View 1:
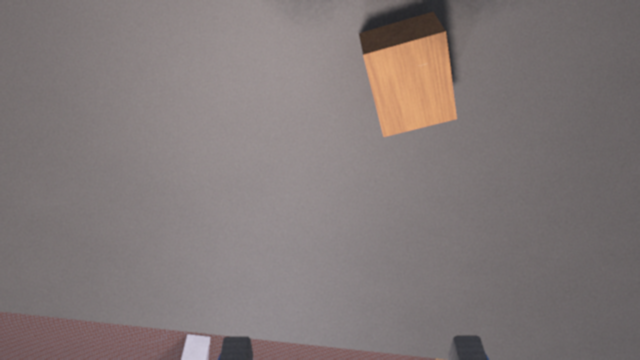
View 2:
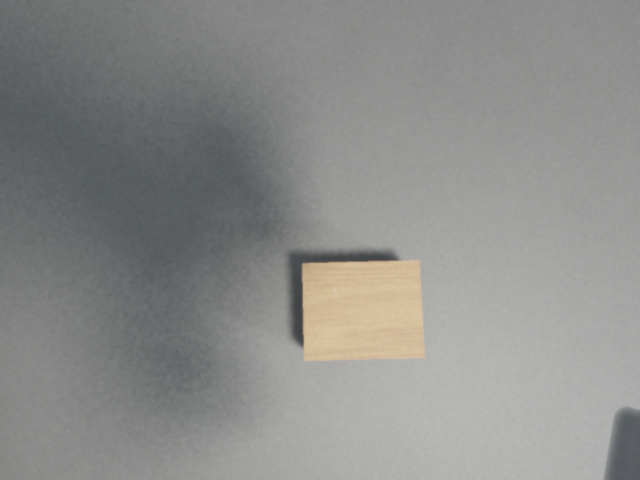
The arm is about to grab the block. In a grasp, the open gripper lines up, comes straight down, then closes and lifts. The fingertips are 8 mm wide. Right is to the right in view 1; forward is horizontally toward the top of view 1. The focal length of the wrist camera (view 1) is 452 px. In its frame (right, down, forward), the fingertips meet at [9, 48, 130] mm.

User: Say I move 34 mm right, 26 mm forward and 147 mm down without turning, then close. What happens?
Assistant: It's held firmly, and lifts cleanly.

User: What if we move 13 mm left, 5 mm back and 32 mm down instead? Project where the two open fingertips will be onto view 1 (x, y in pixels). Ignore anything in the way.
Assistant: [225, 270] and [388, 270]

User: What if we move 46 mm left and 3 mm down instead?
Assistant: [95, 337] and [290, 336]

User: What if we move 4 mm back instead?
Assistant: [253, 353] and [447, 352]

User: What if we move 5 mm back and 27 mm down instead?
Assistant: [262, 282] and [429, 281]

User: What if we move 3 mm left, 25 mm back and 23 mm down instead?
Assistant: [257, 328] and [414, 327]
